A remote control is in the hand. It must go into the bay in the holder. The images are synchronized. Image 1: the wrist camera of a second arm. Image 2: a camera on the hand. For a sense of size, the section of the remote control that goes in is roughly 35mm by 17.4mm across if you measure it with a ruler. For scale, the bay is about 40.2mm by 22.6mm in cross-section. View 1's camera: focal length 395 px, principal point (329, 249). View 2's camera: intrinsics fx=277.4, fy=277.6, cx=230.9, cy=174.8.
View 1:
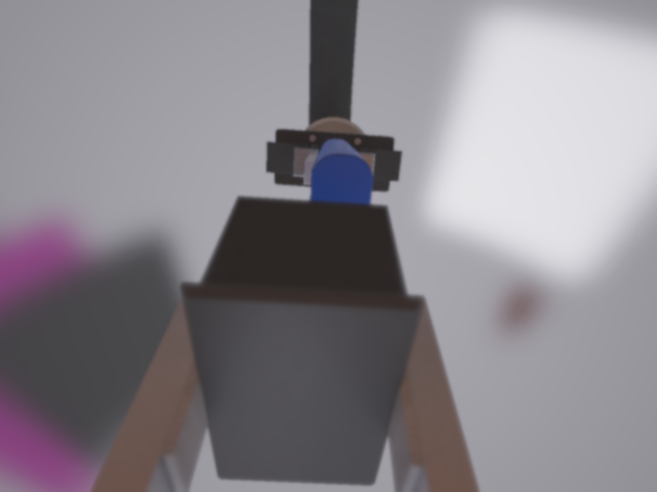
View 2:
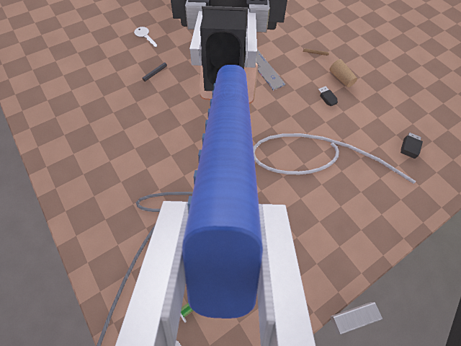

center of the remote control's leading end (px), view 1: (339, 216)
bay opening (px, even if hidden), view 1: (308, 292)
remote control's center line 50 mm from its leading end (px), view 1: (336, 189)
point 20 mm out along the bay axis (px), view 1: (312, 242)
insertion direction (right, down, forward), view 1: [-0.01, 0.57, -0.82]
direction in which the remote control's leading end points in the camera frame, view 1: [0.00, 0.30, -0.95]
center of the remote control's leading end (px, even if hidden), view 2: (231, 94)
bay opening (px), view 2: (222, 63)
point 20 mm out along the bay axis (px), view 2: (221, 80)
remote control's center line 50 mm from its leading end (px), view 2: (229, 131)
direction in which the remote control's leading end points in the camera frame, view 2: [0.02, -0.58, 0.82]
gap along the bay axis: 33 mm
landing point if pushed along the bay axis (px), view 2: (233, 65)
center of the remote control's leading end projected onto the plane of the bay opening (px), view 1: (340, 291)

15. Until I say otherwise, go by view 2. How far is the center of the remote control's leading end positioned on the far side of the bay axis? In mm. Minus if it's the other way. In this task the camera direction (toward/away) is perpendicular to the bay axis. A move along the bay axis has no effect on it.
1

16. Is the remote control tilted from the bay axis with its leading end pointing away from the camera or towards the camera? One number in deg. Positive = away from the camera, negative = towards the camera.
18
